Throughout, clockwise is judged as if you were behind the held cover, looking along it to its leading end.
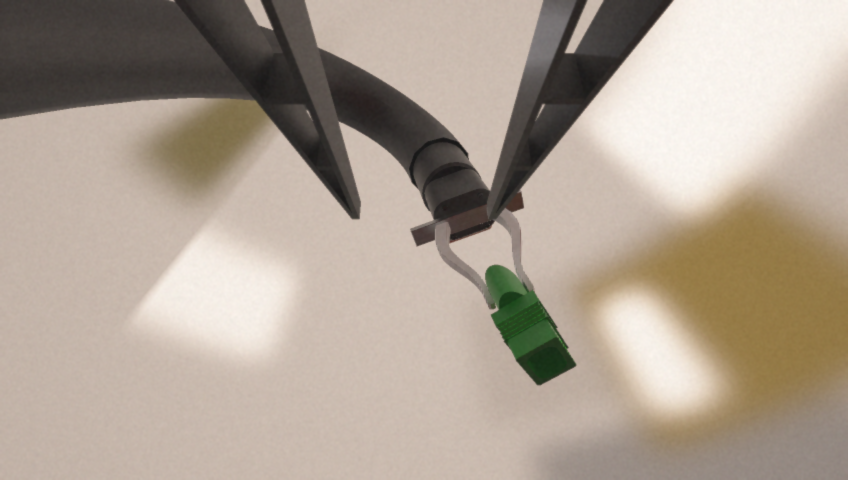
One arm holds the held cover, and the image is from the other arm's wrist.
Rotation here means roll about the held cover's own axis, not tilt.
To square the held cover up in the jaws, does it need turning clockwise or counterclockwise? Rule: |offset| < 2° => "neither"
counterclockwise
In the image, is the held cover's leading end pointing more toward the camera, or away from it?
toward
